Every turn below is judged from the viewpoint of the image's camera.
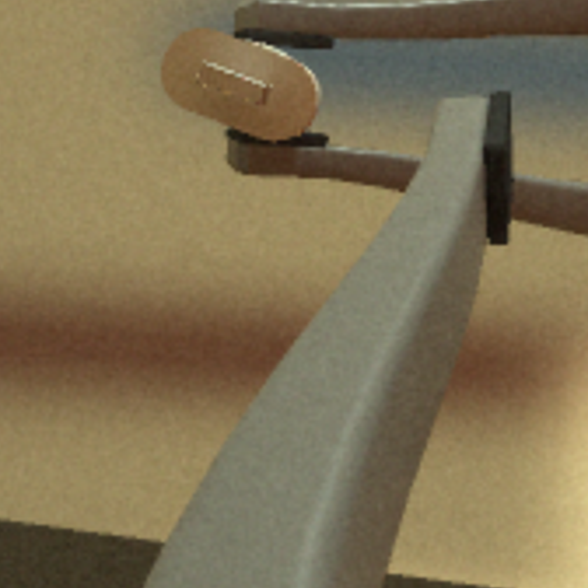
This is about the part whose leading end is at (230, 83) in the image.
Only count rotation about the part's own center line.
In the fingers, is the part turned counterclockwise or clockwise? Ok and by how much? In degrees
17.4 degrees clockwise
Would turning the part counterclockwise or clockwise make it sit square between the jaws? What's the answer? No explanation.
Counterclockwise
